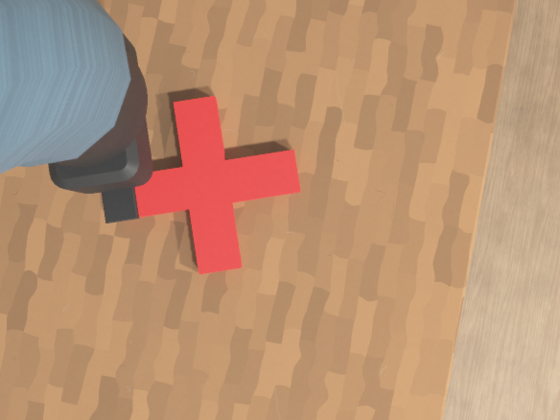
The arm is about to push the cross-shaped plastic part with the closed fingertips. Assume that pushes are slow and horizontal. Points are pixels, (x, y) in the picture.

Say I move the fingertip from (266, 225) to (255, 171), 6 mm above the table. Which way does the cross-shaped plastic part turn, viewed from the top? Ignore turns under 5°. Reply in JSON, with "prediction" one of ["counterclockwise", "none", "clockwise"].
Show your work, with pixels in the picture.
In the picture, it goes mostly up.
The center of mass is at (208, 185).
The push's line passes right of the center of mass.
Pushing up, right of the center of mass, turns it counterclockwise.
Answer: {"prediction": "counterclockwise"}
